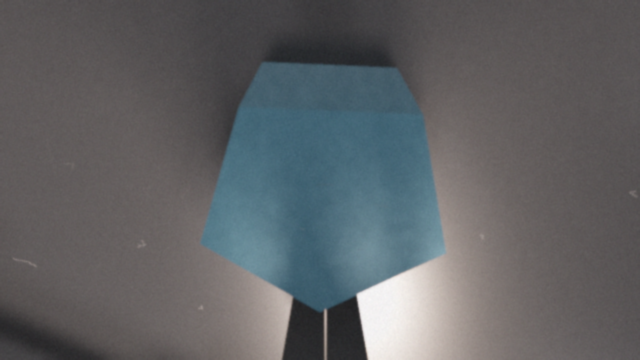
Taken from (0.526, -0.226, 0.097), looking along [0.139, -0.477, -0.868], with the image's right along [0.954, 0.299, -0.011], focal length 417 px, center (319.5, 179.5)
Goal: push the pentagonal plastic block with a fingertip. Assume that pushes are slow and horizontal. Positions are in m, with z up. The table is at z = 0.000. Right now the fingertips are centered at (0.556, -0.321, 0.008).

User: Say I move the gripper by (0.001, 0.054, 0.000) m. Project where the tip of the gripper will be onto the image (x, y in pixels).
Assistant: (397, 173)

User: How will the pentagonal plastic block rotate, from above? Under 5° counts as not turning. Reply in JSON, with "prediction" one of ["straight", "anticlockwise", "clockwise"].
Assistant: {"prediction": "anticlockwise"}
